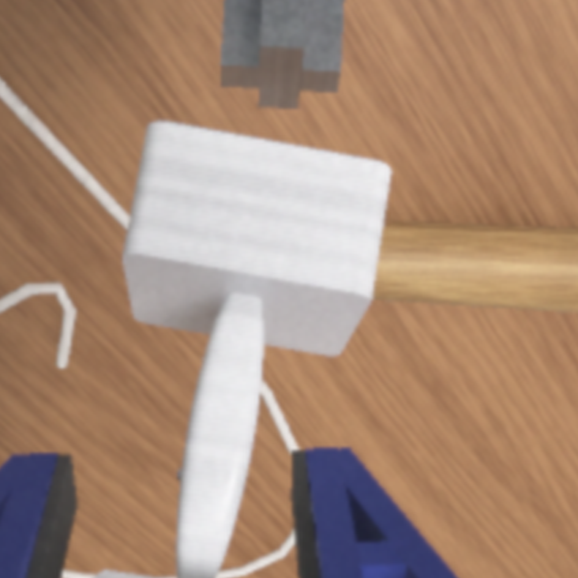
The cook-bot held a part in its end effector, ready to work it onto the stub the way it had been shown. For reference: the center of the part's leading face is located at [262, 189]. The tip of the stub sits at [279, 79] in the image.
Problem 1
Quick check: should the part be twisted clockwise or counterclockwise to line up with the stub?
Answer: counterclockwise
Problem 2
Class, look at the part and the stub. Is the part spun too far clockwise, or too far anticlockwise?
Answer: clockwise
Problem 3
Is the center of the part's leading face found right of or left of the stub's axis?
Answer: Left
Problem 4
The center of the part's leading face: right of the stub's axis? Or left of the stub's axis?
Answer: Left
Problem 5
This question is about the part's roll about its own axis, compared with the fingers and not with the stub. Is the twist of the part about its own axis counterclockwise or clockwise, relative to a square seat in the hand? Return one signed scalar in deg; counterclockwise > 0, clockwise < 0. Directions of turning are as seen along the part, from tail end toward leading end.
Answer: -3.1
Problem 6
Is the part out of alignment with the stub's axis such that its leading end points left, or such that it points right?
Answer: Right
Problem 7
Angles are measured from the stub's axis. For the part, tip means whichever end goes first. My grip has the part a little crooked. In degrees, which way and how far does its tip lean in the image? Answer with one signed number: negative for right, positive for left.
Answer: -6.3°
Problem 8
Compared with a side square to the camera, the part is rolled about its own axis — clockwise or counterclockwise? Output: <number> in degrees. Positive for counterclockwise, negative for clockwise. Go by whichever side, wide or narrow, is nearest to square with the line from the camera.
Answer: -0.1
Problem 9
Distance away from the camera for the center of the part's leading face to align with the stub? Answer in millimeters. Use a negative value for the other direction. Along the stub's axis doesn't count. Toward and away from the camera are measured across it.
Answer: -2
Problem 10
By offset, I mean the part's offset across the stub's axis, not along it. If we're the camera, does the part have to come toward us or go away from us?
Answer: toward us
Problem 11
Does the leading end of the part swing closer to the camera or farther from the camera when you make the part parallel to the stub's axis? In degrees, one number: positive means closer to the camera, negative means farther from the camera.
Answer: -0.2
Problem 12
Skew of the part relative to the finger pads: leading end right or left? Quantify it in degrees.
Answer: Right, 10.5°
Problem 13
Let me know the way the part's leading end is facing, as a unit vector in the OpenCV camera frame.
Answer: [0.16, -0.97, 0.15]
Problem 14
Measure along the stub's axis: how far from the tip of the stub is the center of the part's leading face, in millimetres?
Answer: 12 mm
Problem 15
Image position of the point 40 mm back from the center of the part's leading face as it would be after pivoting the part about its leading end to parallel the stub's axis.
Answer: [241, 566]
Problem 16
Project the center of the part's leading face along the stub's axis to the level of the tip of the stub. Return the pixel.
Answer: [268, 86]
